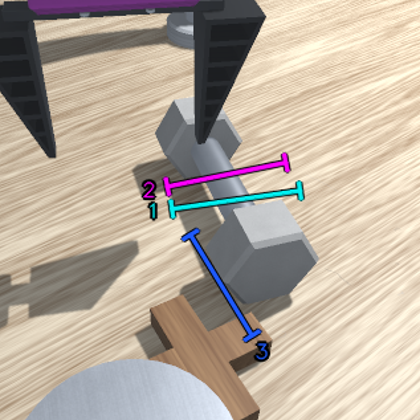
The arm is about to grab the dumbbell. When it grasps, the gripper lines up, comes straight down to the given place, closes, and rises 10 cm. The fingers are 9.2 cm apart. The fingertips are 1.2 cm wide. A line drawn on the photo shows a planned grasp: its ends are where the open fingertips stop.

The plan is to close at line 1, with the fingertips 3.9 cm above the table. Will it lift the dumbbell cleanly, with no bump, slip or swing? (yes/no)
no
